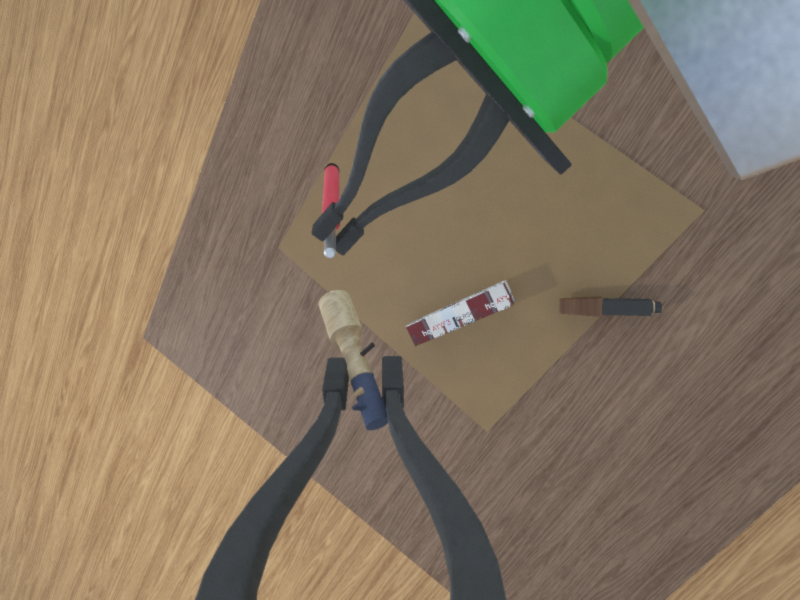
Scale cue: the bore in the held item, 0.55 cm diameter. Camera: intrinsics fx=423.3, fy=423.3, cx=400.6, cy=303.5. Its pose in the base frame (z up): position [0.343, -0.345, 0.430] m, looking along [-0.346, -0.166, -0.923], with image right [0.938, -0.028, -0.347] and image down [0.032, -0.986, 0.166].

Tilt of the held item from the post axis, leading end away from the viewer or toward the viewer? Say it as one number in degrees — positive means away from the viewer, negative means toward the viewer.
-14.1
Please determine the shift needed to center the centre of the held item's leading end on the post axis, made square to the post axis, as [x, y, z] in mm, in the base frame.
[-1.7, 0.1, 0.9]
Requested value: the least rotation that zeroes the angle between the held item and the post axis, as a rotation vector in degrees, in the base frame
[-16, -13, 1]
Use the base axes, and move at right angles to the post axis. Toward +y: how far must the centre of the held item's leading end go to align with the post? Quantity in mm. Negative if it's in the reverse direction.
0.1
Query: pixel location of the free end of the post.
(330, 254)
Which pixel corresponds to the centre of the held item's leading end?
(334, 300)
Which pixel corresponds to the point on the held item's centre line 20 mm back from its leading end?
(349, 344)
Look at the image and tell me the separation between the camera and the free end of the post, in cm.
18.6 cm
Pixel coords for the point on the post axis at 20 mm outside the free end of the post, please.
(329, 278)
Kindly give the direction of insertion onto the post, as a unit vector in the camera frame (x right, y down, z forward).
[-0.12, -0.57, 0.81]
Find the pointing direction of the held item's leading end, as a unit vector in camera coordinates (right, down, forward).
[-0.35, -0.73, 0.58]
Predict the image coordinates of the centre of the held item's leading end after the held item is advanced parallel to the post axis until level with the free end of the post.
(334, 254)
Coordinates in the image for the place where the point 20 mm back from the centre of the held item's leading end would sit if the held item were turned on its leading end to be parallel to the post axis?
(334, 335)
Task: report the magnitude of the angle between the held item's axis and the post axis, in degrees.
20.6
